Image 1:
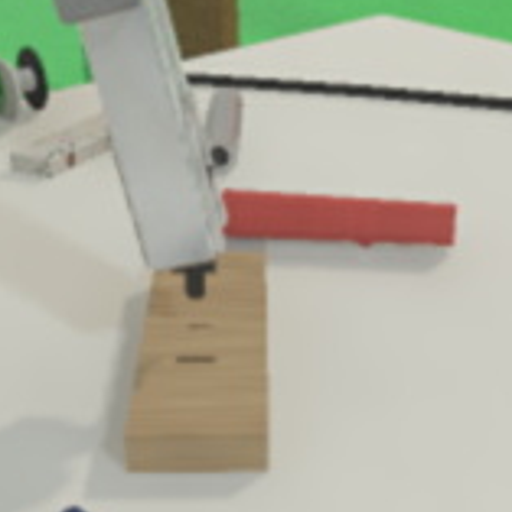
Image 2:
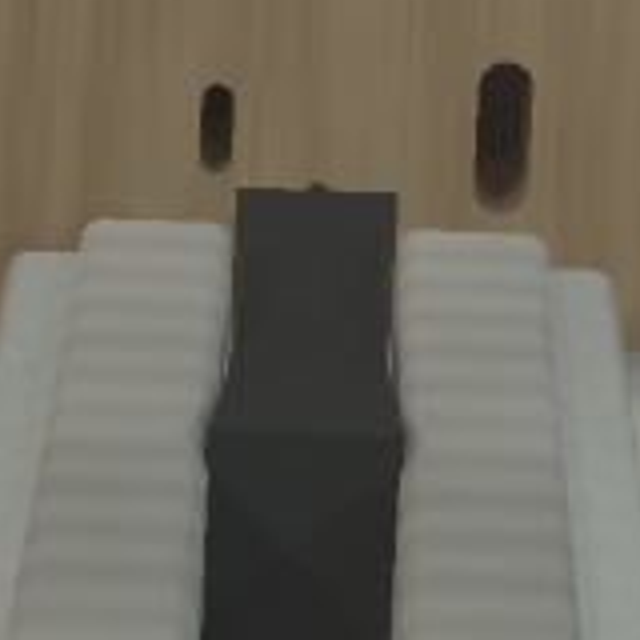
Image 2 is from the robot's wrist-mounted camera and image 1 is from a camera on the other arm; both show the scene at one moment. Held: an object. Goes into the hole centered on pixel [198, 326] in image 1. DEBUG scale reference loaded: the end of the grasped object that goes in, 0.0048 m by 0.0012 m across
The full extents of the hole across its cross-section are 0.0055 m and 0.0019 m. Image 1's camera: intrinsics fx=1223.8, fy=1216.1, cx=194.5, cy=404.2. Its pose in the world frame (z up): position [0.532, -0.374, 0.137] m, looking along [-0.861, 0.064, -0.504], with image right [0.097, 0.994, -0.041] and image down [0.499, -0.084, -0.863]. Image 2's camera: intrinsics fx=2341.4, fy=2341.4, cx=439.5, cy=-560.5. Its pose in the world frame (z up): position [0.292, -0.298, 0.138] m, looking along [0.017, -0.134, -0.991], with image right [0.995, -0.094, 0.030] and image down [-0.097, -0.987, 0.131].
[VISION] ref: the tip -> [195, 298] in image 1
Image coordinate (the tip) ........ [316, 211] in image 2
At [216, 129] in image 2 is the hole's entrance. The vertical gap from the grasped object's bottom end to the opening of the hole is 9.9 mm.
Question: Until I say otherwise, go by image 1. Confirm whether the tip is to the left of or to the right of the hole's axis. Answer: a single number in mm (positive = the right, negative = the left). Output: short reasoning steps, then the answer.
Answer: Tip at [195, 298], hole at [198, 326]
Gap along the axis ≈ 9.9 mm
Pushed straight in, it lands at [197, 337]
Its miss has a component of 1.6 px to the left
Scale that way ≈ 4.35 px/mm
Offset = 1.6 / 4.35 = 0.4 mm
Answer: -0.4
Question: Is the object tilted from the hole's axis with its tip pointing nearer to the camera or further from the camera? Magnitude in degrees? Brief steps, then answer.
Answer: If it were straight, the object would be seen about 65° from end-on
It's seen about 65° from end-on
Its back end leans 65 - 65 = 0°
Answer: 0°
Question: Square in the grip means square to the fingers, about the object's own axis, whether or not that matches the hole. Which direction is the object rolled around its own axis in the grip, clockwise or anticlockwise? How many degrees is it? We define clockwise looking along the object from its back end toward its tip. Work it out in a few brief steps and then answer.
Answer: Across its tip, its midline runs from [188, 298] to [202, 298]
Square in the fingers, that would run from [188, 298] to [202, 298]
So it's rolled about 0°
Answer: 0°
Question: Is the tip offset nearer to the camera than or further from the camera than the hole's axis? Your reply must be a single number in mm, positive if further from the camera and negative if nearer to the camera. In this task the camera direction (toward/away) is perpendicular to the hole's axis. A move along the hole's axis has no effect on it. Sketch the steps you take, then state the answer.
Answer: Image 1: tip at [195, 298], hole at [198, 326]
Image 2: tip at [316, 211], hole at [216, 129]
Let g be the gap along the axis, d the offset away from image 1's camera, and s the offset to the right in image 1
s ≈ -0.4 mm
In image 1 it looks 6.2 mm out along the axis: 0.89 g + 0.45 d = 6.2
In image 2 it looks 5.9 mm across the axis (right is positive): -0.99 d - 0.17 s = 5.9
Solving: g = 9.9 mm, d = -5.9 mm
Answer: -5.9
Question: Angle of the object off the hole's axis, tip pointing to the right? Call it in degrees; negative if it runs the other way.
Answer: 0
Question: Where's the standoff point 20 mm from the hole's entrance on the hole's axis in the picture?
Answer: [195, 246]
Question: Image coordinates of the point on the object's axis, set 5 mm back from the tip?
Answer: [195, 278]
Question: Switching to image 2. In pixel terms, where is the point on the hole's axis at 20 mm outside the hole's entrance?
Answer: [190, 301]
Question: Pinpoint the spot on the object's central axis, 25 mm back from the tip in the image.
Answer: [303, 477]
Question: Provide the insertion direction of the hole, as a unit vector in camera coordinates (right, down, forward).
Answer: [-0.03, -0.13, 0.99]
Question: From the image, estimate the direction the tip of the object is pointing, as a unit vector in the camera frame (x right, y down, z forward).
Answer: [-0.03, -0.13, 0.99]
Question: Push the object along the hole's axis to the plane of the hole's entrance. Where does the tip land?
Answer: [320, 132]
